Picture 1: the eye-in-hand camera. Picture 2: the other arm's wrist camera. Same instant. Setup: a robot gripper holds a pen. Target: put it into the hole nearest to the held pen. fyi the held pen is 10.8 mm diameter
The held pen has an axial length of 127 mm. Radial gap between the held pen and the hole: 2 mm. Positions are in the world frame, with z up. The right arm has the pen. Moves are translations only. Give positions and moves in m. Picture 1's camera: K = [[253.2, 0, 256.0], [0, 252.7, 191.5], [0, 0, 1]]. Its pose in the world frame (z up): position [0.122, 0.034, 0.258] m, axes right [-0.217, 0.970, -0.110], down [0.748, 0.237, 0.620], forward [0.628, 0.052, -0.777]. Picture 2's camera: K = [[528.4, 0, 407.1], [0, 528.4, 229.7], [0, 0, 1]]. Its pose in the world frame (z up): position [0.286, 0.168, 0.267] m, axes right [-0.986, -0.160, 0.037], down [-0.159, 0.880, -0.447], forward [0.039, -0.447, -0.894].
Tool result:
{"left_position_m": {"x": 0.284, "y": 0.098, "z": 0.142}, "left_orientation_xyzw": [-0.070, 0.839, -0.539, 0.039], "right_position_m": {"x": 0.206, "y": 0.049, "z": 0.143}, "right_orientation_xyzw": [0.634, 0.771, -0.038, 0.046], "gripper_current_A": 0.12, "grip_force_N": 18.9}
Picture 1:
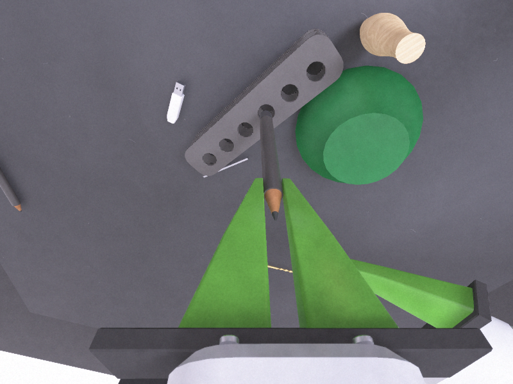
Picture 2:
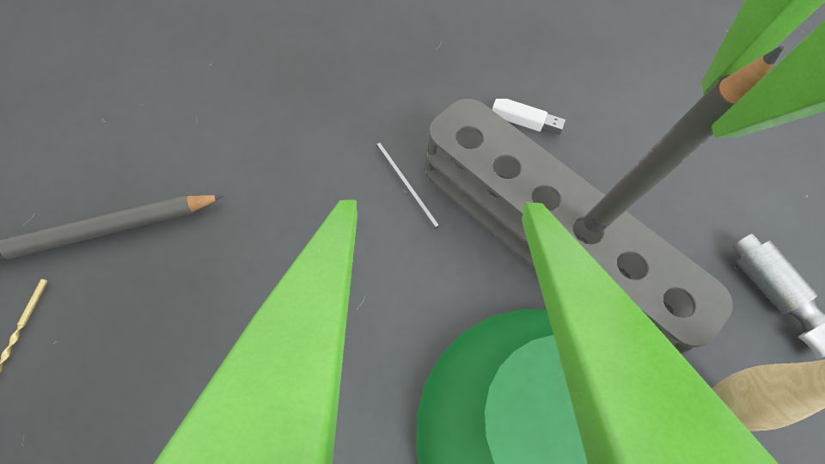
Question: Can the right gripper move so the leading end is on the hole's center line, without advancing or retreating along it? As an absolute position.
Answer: {"x": 0.206, "y": 0.049, "z": 0.143}
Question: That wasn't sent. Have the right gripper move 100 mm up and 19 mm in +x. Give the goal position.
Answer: {"x": 0.225, "y": 0.049, "z": 0.243}
